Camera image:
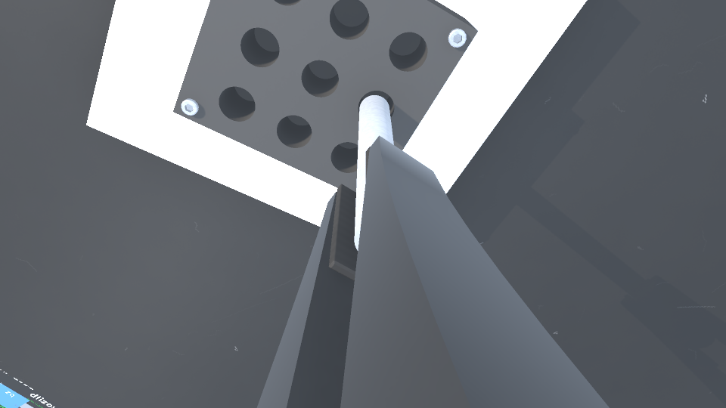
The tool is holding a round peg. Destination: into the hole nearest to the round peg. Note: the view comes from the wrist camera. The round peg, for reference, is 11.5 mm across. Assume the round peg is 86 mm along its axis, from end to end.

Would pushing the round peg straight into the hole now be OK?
Yes. It's lined up and straight, so push it straight in.
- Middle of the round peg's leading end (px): (374, 109)
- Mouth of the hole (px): (376, 108)
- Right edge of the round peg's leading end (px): (389, 108)
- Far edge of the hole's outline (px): (377, 125)
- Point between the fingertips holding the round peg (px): (379, 183)
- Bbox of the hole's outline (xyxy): [358, 90, 394, 125]
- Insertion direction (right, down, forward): [0.01, -0.52, 0.85]
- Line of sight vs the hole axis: 20°
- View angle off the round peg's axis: 20°
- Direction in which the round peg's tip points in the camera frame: [0.01, -0.52, 0.86]
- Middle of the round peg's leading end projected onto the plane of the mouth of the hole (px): (374, 107)
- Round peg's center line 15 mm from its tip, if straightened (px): (375, 124)
